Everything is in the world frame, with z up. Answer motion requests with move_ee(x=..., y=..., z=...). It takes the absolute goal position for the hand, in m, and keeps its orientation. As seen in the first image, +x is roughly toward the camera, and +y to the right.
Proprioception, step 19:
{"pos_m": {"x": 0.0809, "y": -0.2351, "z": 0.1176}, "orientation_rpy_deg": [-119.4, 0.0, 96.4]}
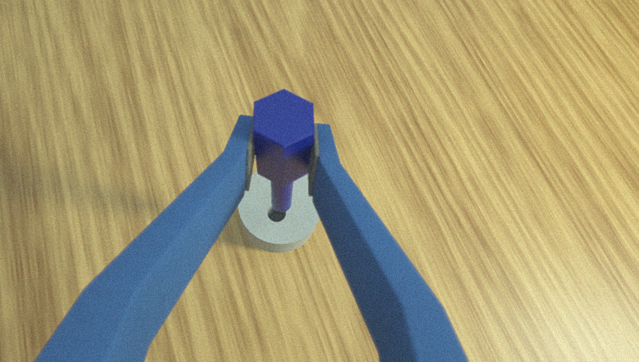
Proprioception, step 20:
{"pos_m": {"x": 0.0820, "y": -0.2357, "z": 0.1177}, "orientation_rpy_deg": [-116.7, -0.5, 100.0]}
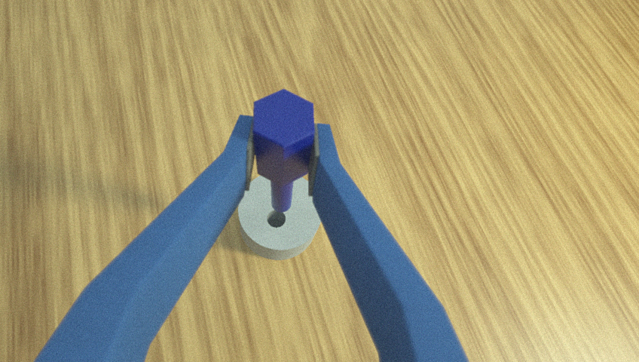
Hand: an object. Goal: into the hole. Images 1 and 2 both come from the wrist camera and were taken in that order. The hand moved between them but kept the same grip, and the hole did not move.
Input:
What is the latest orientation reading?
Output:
[-116.7, -0.5, 100.0]
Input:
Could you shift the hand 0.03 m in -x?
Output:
move_ee(x=0.0520, y=-0.2357, z=0.1177)
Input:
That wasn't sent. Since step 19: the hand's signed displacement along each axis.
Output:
{"x": 0.0011, "y": -0.0006, "z": 0.0001}
